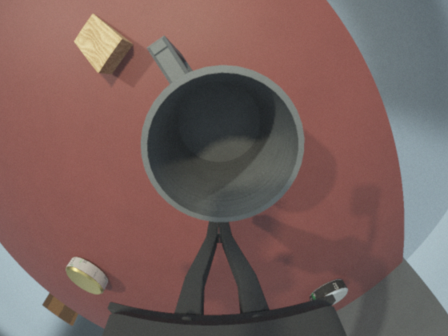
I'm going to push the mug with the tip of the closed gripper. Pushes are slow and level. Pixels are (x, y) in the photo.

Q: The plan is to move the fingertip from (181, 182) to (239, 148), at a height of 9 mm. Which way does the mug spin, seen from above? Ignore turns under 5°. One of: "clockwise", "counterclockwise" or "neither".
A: counterclockwise

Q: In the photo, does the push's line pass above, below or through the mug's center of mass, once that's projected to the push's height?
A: Below it
